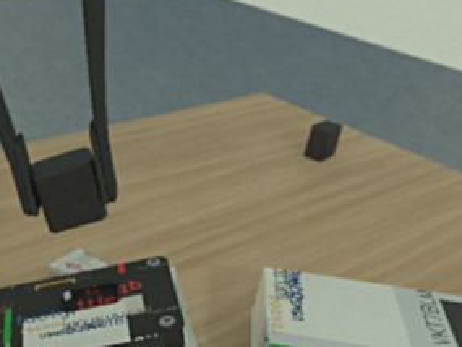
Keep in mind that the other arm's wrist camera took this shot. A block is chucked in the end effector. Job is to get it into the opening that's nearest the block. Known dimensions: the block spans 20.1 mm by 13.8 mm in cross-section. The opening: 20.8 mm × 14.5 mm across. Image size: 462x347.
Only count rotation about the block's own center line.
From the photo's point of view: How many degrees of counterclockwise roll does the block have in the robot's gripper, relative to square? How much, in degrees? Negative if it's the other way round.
9

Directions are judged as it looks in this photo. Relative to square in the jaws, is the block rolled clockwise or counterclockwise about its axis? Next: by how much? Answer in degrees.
Counterclockwise, 9°
